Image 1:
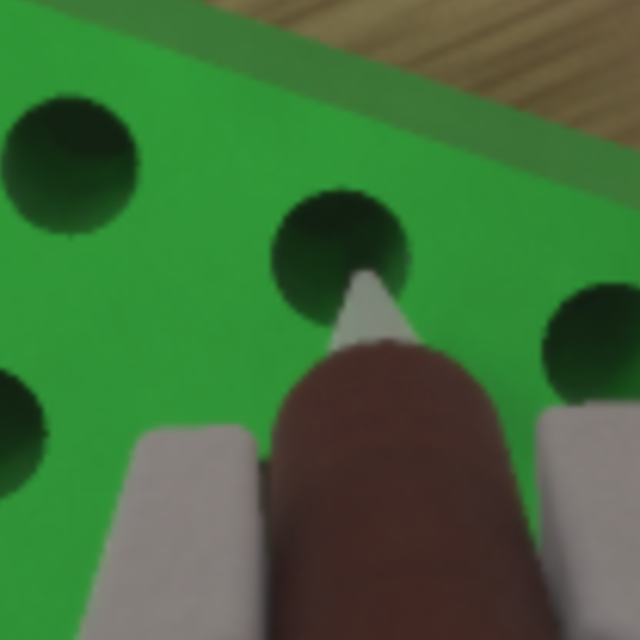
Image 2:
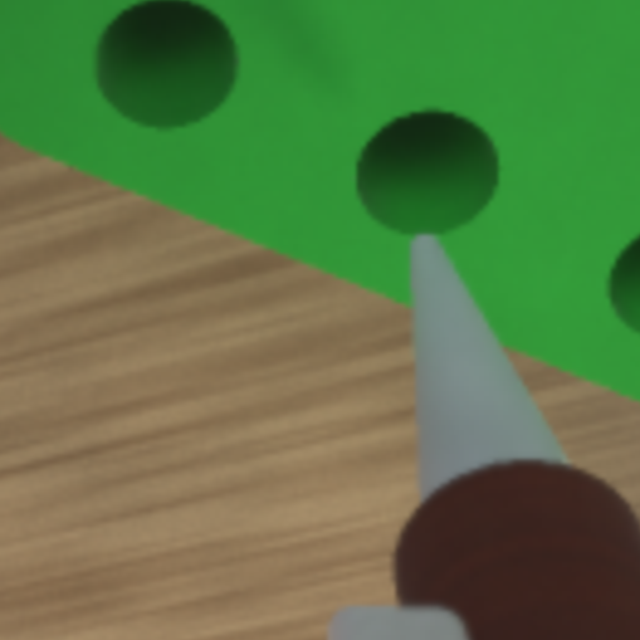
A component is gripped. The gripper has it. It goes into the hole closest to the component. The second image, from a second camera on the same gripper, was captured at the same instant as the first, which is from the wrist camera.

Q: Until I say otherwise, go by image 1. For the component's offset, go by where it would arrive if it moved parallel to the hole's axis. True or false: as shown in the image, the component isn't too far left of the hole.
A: True
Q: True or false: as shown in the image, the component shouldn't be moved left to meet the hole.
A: False
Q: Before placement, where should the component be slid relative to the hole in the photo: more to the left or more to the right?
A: It should be slid more to the left.
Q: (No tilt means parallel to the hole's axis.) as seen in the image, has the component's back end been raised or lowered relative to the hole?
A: it's been lowered.
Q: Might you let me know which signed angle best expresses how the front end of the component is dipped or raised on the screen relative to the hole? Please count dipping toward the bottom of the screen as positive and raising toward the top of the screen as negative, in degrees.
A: -2.7°
